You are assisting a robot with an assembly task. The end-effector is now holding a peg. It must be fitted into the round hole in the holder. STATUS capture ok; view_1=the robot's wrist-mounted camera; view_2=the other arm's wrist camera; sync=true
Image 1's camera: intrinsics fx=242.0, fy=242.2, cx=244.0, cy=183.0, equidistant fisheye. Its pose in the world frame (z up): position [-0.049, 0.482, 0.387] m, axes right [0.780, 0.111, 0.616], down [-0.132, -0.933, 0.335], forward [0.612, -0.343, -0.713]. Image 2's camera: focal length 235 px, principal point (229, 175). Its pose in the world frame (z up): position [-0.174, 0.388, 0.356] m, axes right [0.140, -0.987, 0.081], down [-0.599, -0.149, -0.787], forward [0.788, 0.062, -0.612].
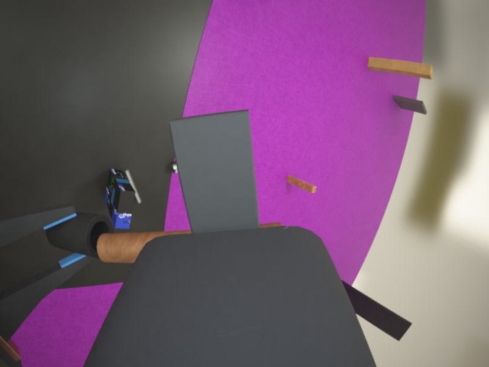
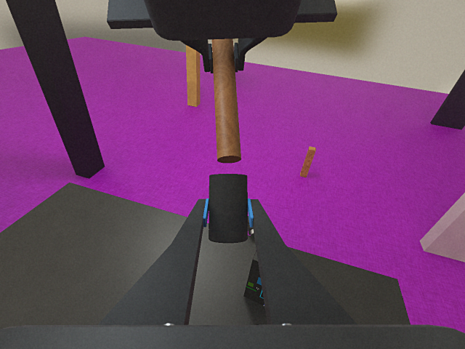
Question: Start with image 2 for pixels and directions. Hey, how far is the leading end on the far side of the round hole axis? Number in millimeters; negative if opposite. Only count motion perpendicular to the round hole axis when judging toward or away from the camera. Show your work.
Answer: Image 2: leading end at (229, 159), round hole at (228, 175)
Image 1: leading end at (105, 247), round hole at (101, 236)
Let g be the gap along the axis, d the offset away from image 2's camera, and s the offset to the right in image 2
s ≈ 0.7 mm
In image 2 it looks 10.6 mm out along the axis: 1.0 g - 0.09 d = 10.6
In image 1 it looks 5.8 mm across the axis (down is positive): -0.63 d + 0.78 s = 5.8
Solving: g = 9.8 mm, d = -8.3 mm
Answer: -8.3
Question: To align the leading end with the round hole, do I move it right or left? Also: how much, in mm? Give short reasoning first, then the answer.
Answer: Leading end at (229, 159), round hole at (228, 175)
Gap along the axis ≈ 9.9 mm
Pushed straight in, it lands at (229, 174)
Its miss has a component of 1.0 px right
Scale that way ≈ 1.46 px/mm
Offset = 1.0 / 1.46 = 0.7 mm
Answer: Left, 0.7 mm
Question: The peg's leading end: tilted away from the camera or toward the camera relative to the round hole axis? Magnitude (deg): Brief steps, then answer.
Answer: Leading end at (229, 159)
50 mm back along its center line: (225, 94)
If it were straight, that would be at (229, 88)
The difference has a component of 4.9 px away from the camera
At about 0.64 px/mm, that's 4.9 / 0.64 = 7.7 mm
Its rear end leans asin(7.7 / 50) = 9° that way, so its leading end points toward the camera
Answer: Toward, 9 degrees
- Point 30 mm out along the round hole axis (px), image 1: (140, 243)
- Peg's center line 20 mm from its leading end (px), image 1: (135, 247)
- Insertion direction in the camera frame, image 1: [-0.99, -0.01, 0.16]
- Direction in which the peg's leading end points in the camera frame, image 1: [-0.99, 0.10, 0.04]
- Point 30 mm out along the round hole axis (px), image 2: (228, 133)
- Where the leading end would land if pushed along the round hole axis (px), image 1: (93, 245)
